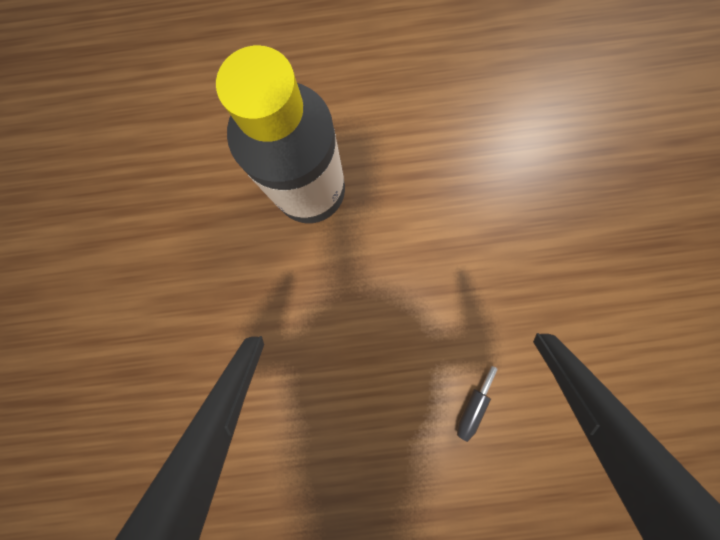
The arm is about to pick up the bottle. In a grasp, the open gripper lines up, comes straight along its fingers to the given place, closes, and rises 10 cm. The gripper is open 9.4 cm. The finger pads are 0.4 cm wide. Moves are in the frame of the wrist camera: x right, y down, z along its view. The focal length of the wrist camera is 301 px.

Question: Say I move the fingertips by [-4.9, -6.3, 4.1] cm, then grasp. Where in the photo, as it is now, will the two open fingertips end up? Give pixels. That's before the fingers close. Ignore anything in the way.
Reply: [189, 190] and [382, 186]

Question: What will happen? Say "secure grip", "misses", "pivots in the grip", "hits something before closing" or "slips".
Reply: slips

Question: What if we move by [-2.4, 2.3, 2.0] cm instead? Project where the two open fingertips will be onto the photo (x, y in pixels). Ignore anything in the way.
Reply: [220, 383] and [446, 381]

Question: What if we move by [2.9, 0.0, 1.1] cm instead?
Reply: [345, 333] and [593, 331]

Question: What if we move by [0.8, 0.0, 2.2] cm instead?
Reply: [297, 328] and [521, 325]

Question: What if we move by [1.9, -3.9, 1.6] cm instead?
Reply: [323, 234] and [559, 229]

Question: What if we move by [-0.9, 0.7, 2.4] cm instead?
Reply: [259, 342] and [479, 340]

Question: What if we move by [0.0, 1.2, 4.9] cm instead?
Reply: [294, 341] and [478, 339]

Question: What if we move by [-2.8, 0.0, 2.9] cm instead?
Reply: [221, 325] and [432, 322]
